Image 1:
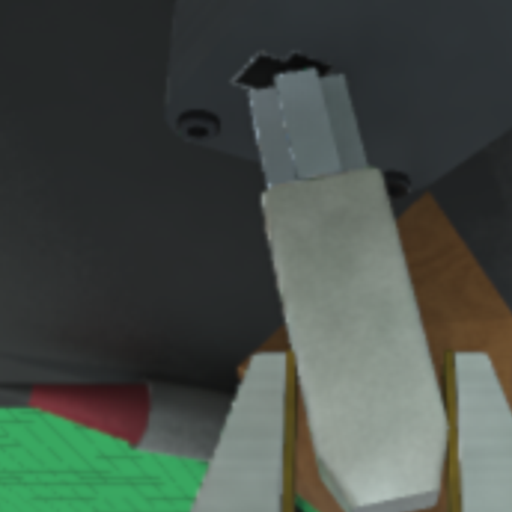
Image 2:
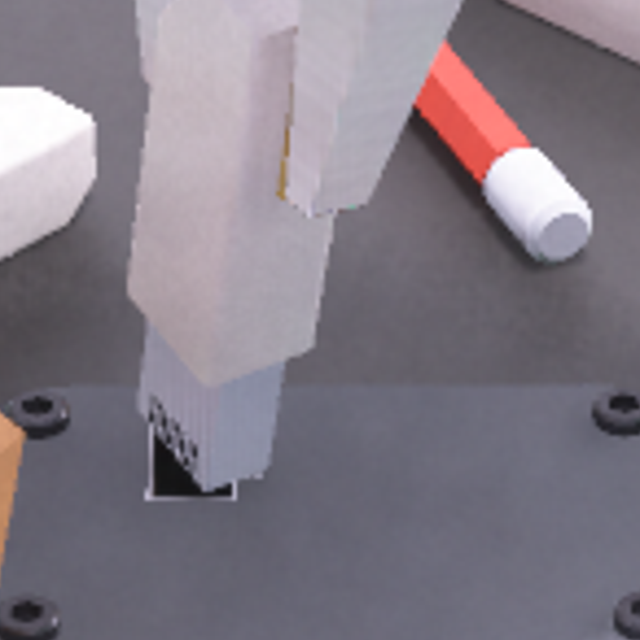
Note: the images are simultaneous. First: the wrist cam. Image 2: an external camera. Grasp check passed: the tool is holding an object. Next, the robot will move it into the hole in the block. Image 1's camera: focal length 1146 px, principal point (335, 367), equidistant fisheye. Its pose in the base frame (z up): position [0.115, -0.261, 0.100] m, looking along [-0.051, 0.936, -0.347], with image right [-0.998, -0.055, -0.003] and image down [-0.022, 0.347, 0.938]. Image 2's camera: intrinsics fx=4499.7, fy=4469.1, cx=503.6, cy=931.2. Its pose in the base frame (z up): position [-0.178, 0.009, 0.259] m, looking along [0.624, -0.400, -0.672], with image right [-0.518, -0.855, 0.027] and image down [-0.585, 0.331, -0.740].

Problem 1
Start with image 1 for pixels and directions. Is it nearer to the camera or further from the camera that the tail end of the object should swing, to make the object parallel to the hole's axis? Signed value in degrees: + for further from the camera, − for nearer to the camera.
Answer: +1
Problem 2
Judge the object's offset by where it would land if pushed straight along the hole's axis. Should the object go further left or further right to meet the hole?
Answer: left
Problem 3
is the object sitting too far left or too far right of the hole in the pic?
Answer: too far right
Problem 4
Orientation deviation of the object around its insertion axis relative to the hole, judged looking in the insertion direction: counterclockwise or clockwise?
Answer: counterclockwise
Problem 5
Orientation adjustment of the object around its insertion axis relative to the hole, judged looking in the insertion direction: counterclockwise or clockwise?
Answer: clockwise
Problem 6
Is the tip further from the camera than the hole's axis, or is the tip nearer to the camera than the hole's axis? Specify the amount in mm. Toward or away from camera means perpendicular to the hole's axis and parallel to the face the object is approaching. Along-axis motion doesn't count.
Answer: nearer, 0.5 mm
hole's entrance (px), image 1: (289, 82)
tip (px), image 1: (297, 96)
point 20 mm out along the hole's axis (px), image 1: (286, 222)
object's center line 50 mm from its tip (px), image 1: (389, 482)
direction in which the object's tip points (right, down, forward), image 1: [-0.21, -0.92, 0.34]
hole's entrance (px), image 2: (192, 458)
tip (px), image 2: (202, 439)
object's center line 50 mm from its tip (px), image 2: (262, 16)
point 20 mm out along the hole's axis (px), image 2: (188, 273)
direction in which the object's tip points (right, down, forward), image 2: [-0.15, 0.60, 0.78]
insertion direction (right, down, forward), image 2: [-0.03, 0.74, 0.67]
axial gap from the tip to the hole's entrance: 2.5 mm
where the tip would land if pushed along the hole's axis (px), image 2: (202, 461)
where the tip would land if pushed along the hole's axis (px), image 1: (297, 80)
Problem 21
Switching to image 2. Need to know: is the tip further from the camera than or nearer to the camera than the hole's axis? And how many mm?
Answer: nearer, 0.6 mm
